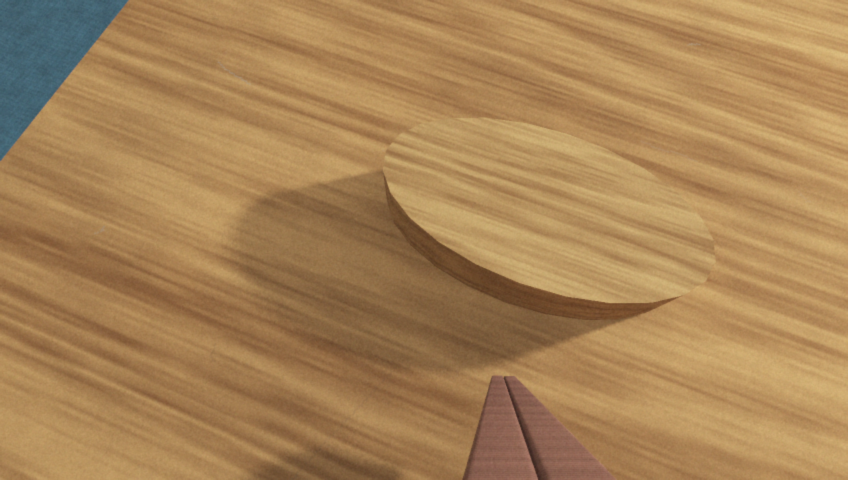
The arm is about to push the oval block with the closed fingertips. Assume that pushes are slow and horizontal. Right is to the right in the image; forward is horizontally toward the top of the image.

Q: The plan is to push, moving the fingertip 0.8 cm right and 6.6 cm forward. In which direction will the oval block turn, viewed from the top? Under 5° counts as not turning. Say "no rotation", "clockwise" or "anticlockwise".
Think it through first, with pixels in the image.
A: The push goes from (500, 403) to (516, 143).
In the image, it goes mostly up.
The center of mass is at (535, 219). Projected to the push's height, it's at (540, 210).
The push's line passes left of the center of mass.
Pushing up, left of the center of mass, turns it clockwise.
Answer: clockwise

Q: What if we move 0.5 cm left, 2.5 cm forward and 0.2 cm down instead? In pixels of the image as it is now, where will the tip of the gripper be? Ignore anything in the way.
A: (473, 296)

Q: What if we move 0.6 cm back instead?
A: (501, 432)

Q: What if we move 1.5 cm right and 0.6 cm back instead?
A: (570, 433)
